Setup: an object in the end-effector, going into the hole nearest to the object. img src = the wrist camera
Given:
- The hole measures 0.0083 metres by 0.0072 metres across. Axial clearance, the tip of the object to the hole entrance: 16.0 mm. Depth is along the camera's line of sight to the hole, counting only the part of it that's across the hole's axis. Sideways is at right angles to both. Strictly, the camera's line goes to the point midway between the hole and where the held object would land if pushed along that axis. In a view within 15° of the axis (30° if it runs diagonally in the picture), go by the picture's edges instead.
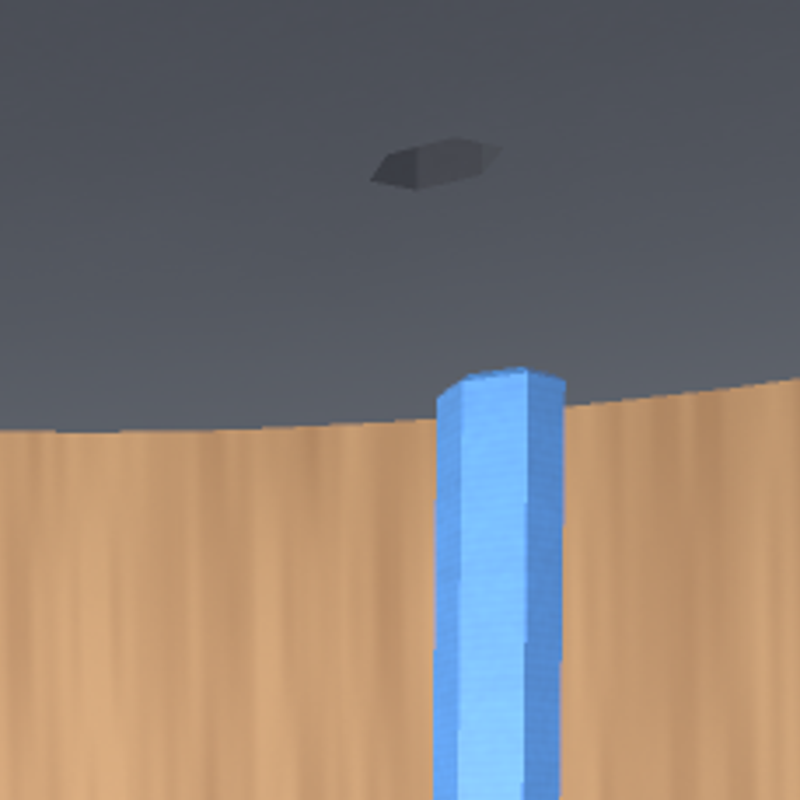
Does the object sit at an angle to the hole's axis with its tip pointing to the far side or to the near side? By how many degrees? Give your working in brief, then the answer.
If it were straight, the object would be seen about 75° from end-on
It's seen about 75° from end-on
Its rear end leans 75 - 75 = 0°
=> 0 deg

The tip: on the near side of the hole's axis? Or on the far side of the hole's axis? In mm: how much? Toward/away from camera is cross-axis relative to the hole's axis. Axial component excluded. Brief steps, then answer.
Tip at (500, 381), hole at (435, 164)
Gap along the axis ≈ 16.0 mm
Pushed straight in, it lands at (503, 126)
Its miss has a component of 26.8 px to the near side
Scale that way ≈ 6.15 px/mm
Offset = 26.8 / 6.15 = 4.4 mm
=> 4.4 mm to the near side

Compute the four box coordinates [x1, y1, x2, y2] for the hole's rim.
[371, 138, 501, 189]

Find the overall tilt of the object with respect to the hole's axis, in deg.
0
